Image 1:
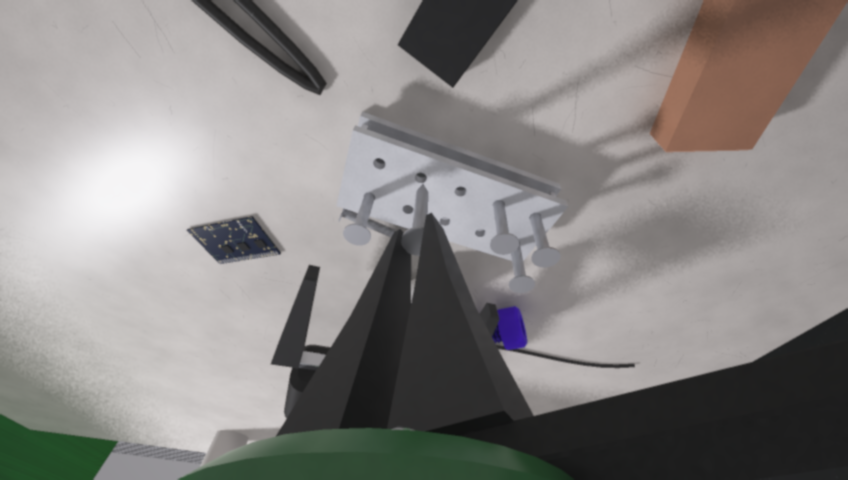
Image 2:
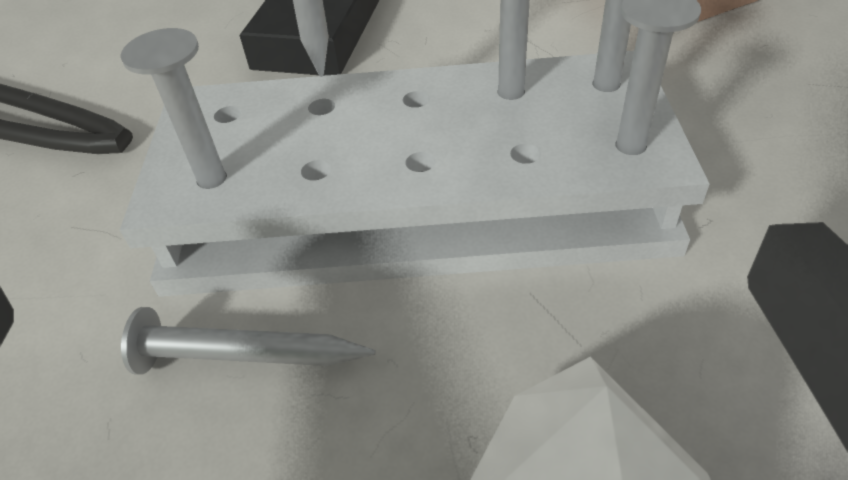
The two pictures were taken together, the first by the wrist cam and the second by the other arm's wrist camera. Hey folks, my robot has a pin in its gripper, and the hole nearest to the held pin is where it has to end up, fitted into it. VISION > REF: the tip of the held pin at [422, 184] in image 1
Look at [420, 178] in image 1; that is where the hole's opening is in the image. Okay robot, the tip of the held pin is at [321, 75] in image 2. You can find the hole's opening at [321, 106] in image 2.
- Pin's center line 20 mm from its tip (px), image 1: [421, 206]
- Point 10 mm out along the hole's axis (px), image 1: [419, 189]
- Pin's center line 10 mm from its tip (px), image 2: [313, 32]
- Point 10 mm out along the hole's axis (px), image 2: [313, 68]
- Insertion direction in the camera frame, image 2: [0.06, 0.67, 0.74]
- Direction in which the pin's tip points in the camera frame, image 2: [0.06, 0.75, 0.66]
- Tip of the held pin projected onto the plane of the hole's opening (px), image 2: [327, 102]
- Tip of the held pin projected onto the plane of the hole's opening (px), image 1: [424, 176]
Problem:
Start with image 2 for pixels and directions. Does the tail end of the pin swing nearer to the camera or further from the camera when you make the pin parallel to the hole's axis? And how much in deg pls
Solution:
6° nearer
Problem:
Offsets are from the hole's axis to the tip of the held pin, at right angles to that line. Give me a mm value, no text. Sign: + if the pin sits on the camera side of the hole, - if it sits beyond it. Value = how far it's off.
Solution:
-1.2
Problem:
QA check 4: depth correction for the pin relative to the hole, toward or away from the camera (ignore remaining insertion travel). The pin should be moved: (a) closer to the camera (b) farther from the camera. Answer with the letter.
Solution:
a
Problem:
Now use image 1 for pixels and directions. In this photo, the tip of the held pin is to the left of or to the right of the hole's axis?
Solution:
Right
